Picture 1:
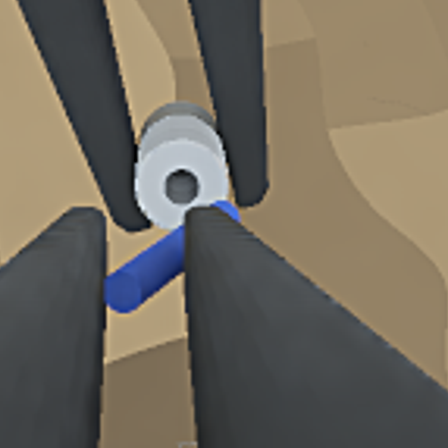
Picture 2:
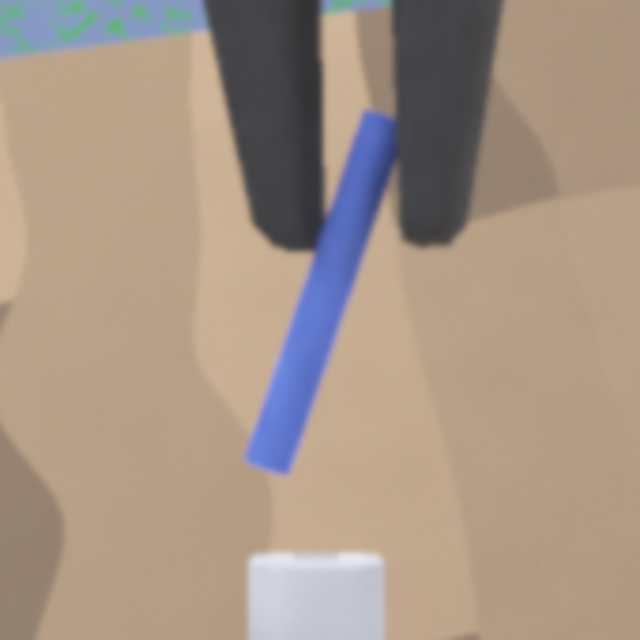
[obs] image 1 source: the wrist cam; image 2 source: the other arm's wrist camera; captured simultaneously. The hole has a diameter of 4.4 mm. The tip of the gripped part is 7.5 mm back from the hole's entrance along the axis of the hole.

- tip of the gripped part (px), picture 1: [222, 217]
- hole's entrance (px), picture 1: [181, 187]
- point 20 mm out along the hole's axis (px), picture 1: [182, 235]
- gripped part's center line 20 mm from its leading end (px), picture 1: [163, 261]
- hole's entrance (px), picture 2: [316, 557]
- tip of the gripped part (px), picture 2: [266, 466]
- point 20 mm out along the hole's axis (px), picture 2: [316, 319]
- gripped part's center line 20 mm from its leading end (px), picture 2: [341, 246]
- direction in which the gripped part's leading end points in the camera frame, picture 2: [-0.32, 0.95, -0.01]
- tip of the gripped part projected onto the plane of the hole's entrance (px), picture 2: [266, 555]
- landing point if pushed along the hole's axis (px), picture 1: [220, 200]
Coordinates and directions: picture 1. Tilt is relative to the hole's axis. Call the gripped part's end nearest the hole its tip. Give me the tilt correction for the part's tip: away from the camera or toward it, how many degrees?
Toward the camera, 4°
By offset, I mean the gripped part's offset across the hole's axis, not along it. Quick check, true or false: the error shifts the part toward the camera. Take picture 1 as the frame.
False
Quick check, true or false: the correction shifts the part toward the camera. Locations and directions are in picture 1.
True
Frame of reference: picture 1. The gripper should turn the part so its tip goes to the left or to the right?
So the tip goes to the left.
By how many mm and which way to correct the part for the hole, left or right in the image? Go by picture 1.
4.6 mm left
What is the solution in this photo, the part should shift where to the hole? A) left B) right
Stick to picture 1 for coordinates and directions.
A
